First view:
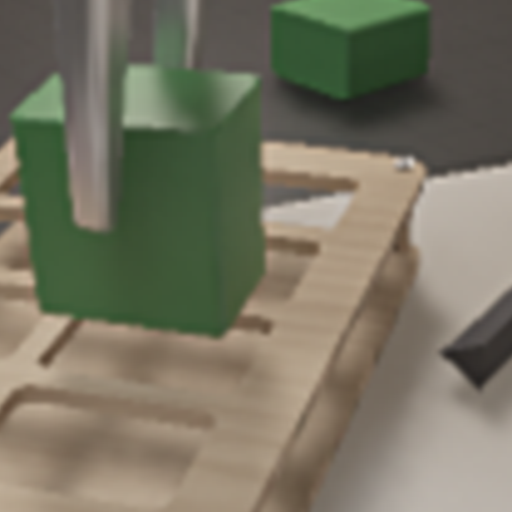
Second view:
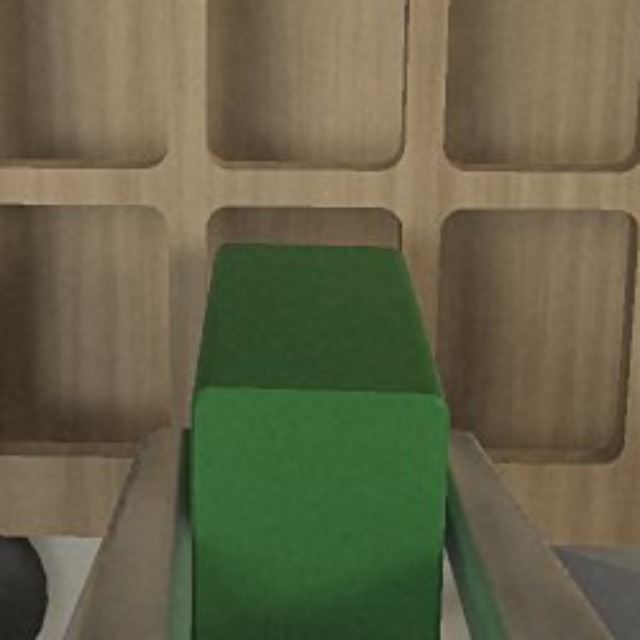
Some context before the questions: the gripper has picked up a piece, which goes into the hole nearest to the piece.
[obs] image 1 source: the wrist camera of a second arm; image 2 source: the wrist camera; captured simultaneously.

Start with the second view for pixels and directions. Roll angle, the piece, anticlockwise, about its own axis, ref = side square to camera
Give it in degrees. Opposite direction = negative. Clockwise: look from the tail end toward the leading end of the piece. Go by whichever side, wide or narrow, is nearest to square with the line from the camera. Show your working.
Across its leading end, its midline runs from (217, 369) to (397, 375)
Square to the camera, that would run from (217, 374) to (397, 369)
So it's rolled about 3° clockwise
Final answer: -3
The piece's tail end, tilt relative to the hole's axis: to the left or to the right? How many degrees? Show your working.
Leading end at (307, 372)
30 mm back along its center line: (313, 504)
If it were straight, that would be at (323, 504)
The difference has a component of 9.6 px to the left
At about 9.13 px/mm, that's 9.6 / 9.13 = 1.1 mm
Its tail end leans asin(1.1 / 30) = 2° that way, so its leading end points to the right
Final answer: 2 degrees left
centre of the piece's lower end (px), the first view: (152, 291)
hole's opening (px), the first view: (156, 341)
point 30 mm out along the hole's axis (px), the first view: (146, 199)
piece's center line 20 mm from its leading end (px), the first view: (144, 195)
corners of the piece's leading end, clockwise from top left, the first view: (91, 248), (265, 270), (222, 340), (37, 314)
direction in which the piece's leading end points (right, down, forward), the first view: [0.00, 0.72, 0.69]
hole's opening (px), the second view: (302, 336)
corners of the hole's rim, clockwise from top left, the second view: (205, 205), (403, 207), (395, 462), (206, 459)
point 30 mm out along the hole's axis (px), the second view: (316, 449)
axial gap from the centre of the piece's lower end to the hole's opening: 11.0 mm
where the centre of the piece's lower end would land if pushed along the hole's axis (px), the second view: (302, 336)
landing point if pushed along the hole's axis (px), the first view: (156, 341)
